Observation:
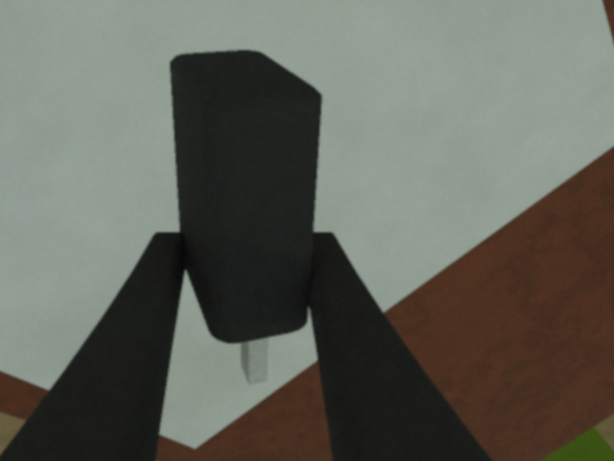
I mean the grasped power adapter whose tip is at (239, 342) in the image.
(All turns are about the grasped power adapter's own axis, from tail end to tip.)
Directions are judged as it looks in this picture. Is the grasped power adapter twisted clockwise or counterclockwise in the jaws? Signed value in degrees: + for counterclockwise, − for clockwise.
17
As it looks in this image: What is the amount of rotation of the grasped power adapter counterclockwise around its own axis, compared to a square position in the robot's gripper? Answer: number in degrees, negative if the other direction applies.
17
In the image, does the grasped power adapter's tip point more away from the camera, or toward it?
away
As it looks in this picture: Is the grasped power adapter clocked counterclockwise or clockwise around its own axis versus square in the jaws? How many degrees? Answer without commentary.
17° counterclockwise
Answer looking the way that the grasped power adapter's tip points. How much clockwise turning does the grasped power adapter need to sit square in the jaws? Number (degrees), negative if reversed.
17
